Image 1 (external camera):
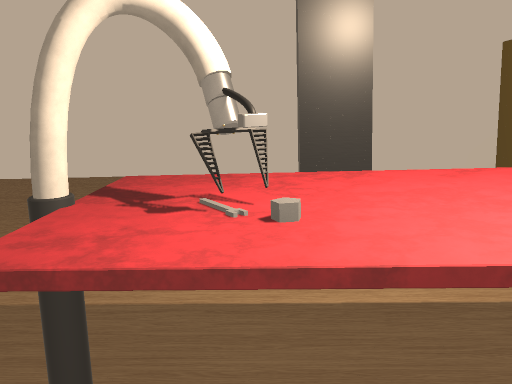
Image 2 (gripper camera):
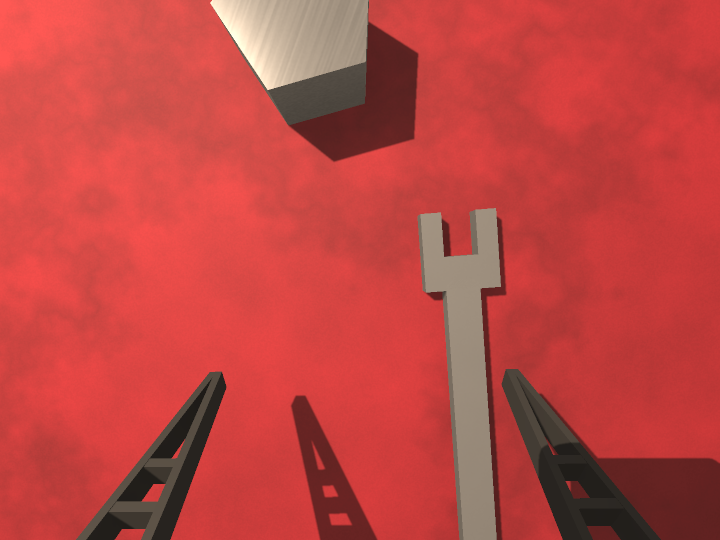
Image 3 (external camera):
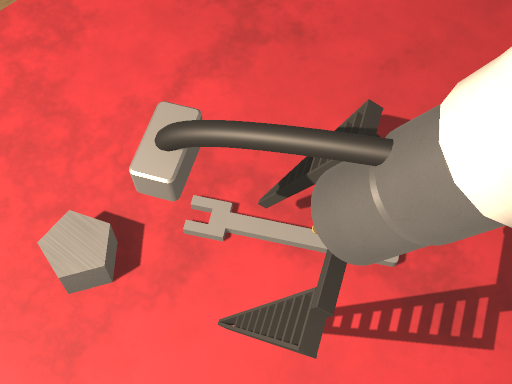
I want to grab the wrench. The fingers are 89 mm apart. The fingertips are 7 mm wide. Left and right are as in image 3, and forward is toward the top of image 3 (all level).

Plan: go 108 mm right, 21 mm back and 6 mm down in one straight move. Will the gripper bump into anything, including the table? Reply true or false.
false
